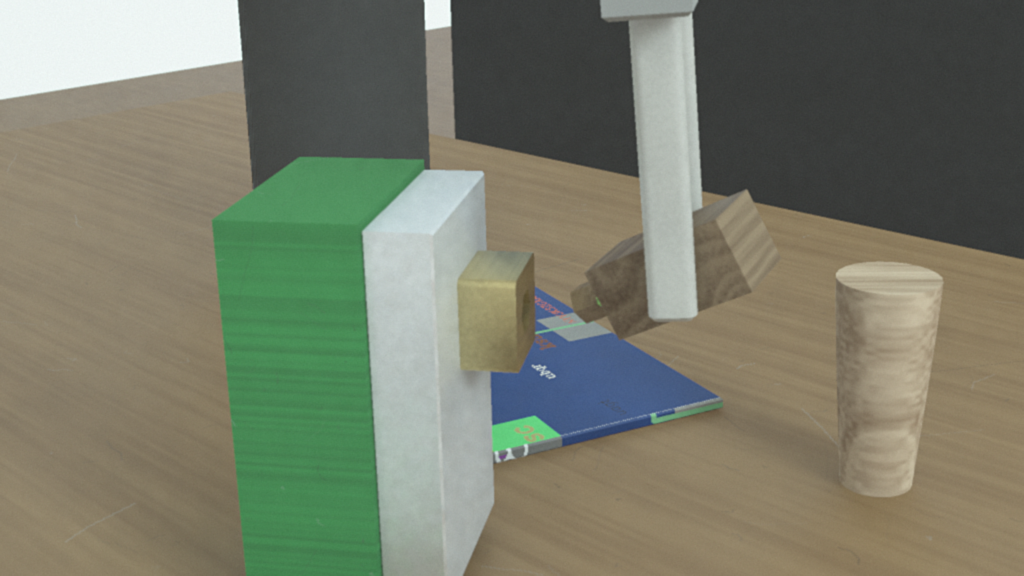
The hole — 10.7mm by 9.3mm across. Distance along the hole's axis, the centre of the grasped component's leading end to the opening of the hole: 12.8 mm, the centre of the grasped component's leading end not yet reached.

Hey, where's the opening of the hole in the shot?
[526, 311]
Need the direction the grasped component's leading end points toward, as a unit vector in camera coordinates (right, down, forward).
[-0.75, 0.31, 0.58]
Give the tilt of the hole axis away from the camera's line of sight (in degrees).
80 degrees
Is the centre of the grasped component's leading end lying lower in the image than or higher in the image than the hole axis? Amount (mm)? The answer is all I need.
higher, 2.1 mm
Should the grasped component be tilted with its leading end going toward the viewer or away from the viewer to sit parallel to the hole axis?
toward
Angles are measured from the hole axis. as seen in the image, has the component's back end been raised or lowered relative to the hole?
it's been raised.
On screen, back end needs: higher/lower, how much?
Lower, 20°
